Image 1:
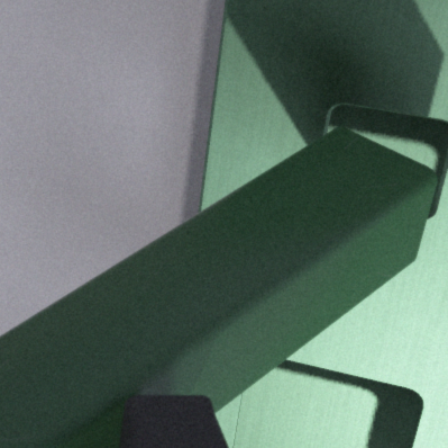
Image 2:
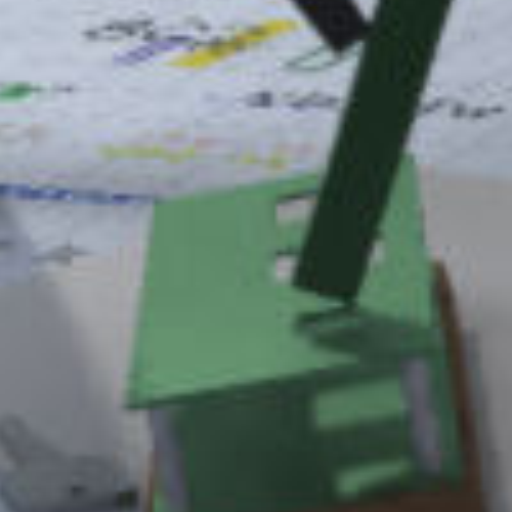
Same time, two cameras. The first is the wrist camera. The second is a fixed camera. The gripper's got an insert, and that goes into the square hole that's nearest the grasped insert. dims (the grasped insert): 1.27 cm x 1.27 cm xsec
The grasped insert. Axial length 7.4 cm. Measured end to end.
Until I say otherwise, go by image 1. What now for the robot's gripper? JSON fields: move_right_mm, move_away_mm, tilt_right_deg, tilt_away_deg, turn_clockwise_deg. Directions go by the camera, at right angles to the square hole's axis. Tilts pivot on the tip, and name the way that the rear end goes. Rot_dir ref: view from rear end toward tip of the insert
{"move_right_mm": 0.0, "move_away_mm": -0.1, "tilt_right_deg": 28, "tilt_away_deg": 2, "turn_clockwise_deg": -1}
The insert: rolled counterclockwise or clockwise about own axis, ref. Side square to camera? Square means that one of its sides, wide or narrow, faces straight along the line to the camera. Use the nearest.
counterclockwise
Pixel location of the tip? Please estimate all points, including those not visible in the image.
(377, 192)
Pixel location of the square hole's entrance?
(382, 162)
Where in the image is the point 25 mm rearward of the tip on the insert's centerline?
(237, 288)
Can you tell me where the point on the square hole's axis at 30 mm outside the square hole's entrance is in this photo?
(358, 325)
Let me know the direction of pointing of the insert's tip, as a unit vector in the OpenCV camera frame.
[0.76, -0.36, 0.54]
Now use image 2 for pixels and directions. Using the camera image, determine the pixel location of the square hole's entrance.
(329, 319)
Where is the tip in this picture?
(322, 288)
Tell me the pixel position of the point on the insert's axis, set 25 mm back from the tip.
(362, 164)
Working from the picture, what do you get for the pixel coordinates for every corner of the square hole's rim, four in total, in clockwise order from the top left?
(295, 316), (362, 303), (363, 323), (295, 336)
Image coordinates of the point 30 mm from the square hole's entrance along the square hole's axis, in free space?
(298, 167)
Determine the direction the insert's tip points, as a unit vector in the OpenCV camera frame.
[-0.28, 0.91, 0.32]
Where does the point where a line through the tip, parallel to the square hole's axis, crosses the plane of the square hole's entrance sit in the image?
(329, 319)
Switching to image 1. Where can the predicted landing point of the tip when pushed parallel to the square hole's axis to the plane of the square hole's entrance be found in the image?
(381, 163)
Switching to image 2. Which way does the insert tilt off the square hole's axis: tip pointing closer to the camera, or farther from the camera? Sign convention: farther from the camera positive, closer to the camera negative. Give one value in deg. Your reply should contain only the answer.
1
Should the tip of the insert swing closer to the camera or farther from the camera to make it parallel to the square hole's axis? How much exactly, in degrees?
1° closer
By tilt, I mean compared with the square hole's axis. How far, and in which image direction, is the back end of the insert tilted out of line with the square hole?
28° to the right
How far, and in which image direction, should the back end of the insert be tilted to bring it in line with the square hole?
28° to the left
